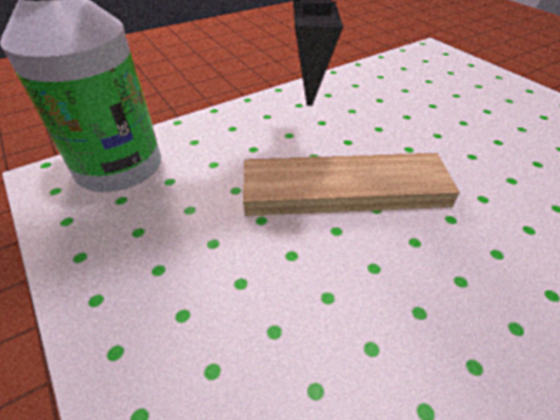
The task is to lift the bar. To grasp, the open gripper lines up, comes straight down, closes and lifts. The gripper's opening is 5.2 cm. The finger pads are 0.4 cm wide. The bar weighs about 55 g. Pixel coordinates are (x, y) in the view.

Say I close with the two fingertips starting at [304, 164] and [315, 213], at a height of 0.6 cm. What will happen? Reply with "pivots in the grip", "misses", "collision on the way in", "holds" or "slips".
holds
